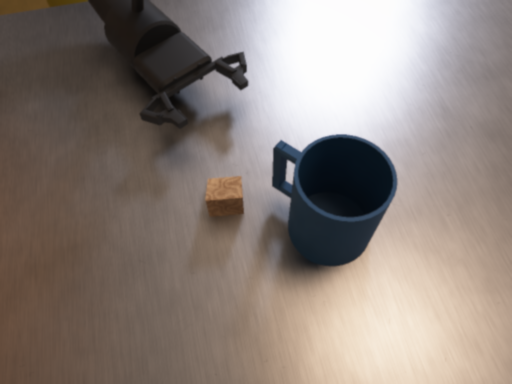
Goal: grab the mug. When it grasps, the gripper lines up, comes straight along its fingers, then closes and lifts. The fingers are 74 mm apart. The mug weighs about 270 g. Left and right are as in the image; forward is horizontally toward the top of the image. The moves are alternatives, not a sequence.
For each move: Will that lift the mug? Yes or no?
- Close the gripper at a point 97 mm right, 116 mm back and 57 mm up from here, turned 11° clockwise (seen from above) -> No
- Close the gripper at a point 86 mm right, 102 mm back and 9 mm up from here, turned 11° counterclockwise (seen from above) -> Yes
